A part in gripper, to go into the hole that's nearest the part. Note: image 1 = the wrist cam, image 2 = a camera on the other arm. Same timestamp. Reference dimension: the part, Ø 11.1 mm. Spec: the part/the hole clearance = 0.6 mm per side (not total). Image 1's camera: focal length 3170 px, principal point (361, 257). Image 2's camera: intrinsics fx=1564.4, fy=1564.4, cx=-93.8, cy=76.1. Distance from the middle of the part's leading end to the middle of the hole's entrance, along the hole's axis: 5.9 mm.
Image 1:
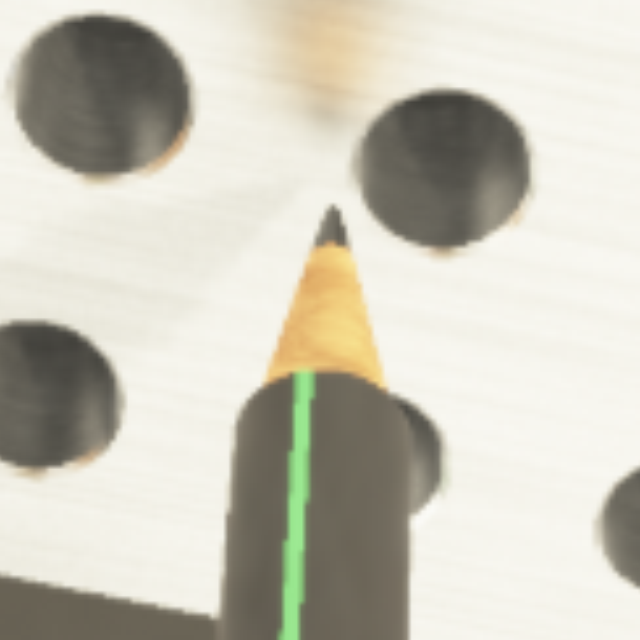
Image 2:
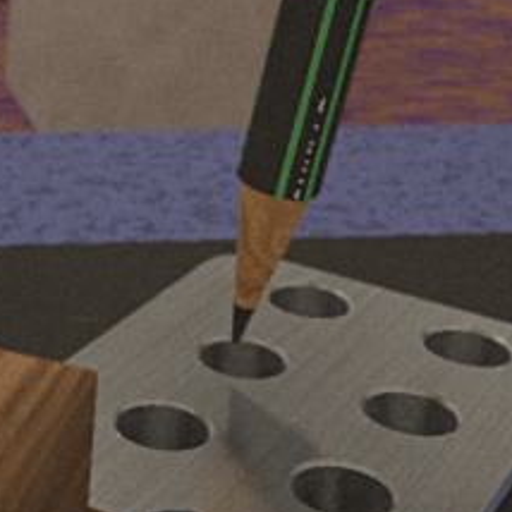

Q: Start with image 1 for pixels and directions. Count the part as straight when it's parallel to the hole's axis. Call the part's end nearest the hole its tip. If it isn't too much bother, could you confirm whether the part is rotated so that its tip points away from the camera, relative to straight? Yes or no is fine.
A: No

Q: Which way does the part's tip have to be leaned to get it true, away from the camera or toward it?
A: Away

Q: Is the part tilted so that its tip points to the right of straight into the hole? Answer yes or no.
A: yes

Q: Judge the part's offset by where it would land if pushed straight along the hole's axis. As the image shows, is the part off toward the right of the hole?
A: No

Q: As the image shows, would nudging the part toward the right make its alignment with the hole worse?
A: No
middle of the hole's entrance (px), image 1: (443, 174)
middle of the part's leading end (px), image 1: (333, 212)
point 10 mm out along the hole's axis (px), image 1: (448, 239)
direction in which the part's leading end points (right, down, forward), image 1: [0.02, -0.58, 0.81]
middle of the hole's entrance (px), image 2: (242, 356)
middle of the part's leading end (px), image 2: (235, 341)
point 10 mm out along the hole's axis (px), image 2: (248, 292)
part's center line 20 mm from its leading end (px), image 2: (269, 212)
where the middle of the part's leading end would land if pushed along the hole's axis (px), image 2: (231, 380)
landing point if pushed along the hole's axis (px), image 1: (333, 174)
